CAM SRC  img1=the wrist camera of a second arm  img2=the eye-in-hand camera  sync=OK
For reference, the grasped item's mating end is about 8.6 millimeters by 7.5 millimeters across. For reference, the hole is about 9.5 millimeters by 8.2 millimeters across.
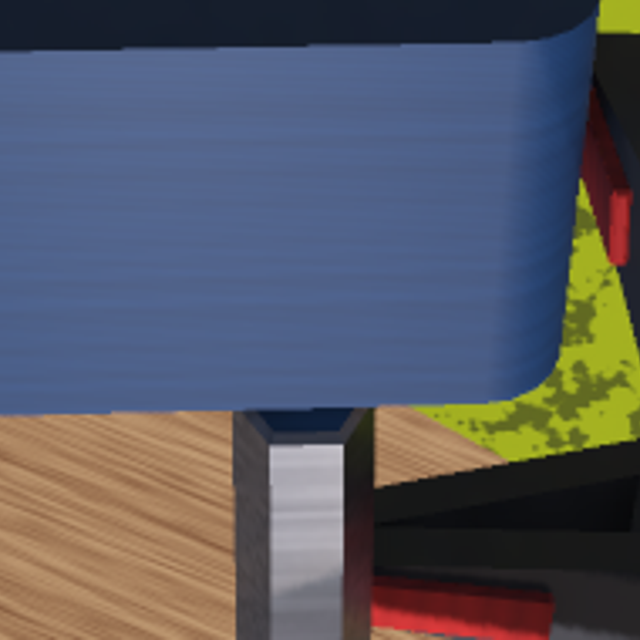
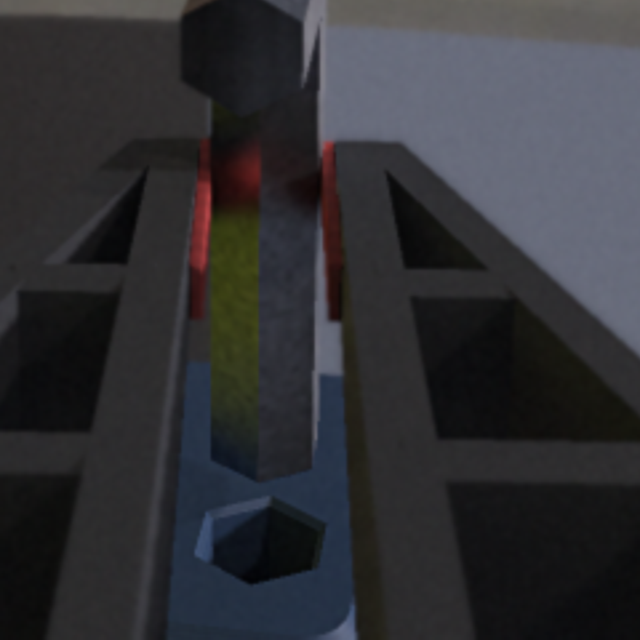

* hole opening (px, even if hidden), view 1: (340, 312)
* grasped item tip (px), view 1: (304, 391)
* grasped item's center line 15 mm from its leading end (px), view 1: (304, 566)
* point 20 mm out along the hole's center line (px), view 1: (329, 551)
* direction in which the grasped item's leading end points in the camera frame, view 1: [-0.02, -0.86, -0.50]
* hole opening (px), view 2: (261, 538)
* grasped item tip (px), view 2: (265, 452)
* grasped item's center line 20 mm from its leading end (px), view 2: (266, 217)
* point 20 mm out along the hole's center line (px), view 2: (263, 305)
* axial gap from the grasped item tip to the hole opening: 6.3 mm
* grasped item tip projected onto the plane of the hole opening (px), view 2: (264, 522)
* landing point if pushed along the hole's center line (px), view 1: (306, 312)

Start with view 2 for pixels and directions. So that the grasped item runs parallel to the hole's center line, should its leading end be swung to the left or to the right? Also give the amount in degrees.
0 degrees

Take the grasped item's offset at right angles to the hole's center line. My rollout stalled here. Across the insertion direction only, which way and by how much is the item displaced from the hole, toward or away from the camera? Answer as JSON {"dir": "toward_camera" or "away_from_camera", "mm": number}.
{"dir": "away_from_camera", "mm": 2.0}

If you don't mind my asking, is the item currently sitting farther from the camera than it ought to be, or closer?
farther

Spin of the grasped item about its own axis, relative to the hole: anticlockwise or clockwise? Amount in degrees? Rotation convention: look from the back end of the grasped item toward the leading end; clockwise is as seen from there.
1 degree anticlockwise

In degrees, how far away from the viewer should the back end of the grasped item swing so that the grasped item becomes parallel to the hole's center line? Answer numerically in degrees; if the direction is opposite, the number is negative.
+1

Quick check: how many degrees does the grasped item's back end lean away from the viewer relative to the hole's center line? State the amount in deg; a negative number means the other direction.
-1

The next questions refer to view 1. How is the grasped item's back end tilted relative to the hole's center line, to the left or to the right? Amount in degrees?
2 degrees right

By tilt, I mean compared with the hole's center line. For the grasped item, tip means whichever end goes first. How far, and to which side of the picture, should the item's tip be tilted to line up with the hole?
2° to the right
